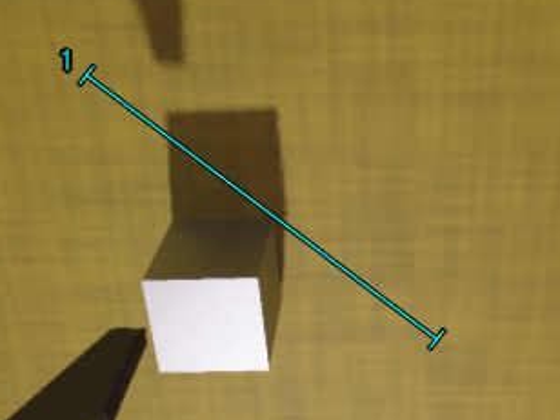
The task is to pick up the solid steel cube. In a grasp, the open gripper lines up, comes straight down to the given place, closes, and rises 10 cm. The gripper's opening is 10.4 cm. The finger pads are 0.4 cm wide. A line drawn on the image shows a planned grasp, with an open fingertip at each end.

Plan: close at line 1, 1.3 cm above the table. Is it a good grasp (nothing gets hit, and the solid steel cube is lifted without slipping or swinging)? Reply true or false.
false
